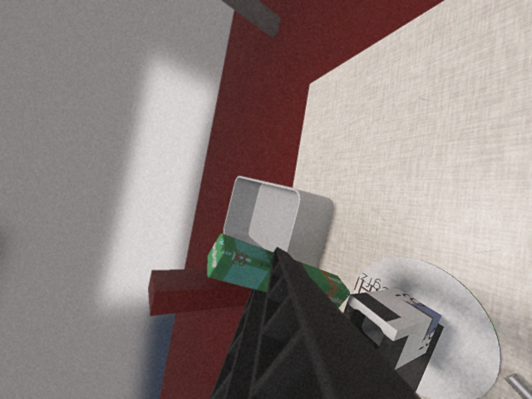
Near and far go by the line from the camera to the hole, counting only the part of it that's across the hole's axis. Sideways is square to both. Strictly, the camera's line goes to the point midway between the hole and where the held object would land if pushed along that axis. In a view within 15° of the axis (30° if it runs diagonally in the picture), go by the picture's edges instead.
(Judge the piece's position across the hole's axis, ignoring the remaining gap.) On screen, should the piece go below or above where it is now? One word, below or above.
below
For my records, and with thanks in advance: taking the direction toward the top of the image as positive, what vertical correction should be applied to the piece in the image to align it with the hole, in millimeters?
-21.9 mm
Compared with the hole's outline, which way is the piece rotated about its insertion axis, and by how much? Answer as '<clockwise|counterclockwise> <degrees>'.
clockwise 13
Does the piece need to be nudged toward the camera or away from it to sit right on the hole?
Toward it
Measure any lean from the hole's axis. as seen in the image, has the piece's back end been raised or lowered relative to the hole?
it's been raised.
